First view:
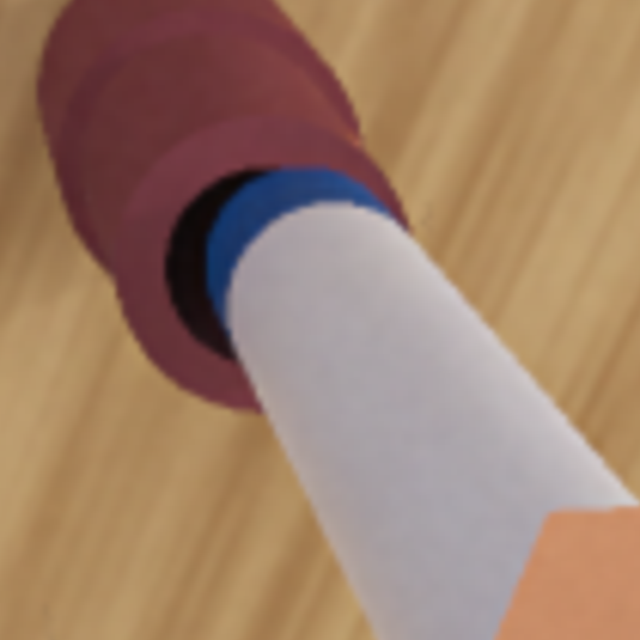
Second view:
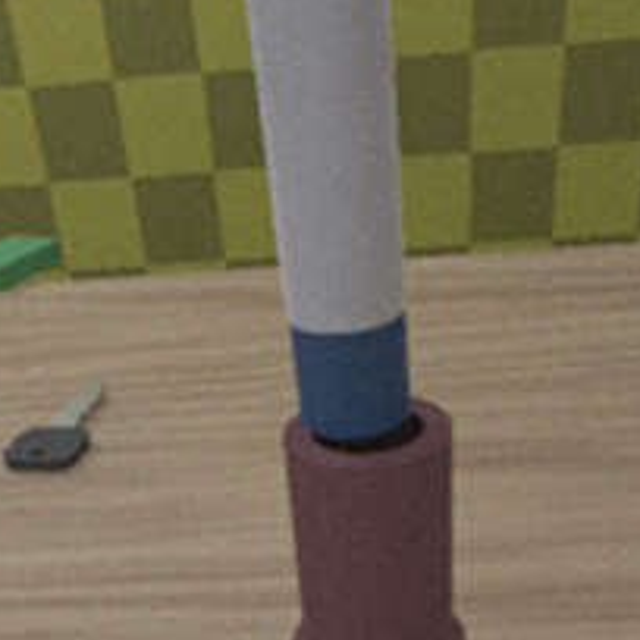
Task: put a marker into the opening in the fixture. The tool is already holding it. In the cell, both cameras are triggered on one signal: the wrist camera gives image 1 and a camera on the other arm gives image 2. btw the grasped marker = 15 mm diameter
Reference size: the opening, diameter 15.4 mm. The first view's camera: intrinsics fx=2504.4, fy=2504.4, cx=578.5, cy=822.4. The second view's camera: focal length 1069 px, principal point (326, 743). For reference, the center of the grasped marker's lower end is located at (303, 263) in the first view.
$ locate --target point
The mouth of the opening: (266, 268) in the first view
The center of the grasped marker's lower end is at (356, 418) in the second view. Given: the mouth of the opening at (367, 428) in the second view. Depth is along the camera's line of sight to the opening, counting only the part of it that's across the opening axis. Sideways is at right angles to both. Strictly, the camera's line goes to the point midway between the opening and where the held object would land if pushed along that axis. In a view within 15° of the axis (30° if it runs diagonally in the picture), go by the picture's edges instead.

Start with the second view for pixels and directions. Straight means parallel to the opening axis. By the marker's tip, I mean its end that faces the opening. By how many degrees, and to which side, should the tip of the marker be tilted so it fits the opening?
1.8° to the left
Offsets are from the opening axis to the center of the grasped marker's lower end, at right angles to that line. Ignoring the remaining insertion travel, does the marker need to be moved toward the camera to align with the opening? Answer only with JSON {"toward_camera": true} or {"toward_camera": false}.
{"toward_camera": true}
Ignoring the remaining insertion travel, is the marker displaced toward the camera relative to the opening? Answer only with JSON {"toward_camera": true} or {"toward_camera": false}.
{"toward_camera": false}
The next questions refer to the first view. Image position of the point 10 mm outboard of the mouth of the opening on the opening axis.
(285, 304)
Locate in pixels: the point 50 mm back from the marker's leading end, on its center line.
(429, 456)
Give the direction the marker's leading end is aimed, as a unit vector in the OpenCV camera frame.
[-0.25, -0.42, 0.87]
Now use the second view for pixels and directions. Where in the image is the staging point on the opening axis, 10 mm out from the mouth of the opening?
(363, 353)
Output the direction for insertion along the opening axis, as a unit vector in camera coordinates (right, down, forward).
[0.07, 0.75, 0.65]
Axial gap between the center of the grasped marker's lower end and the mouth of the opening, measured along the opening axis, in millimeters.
0.4 mm
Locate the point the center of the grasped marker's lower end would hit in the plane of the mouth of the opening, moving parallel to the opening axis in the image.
(356, 421)
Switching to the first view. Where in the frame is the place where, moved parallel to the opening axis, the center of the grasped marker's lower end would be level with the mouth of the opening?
(302, 262)
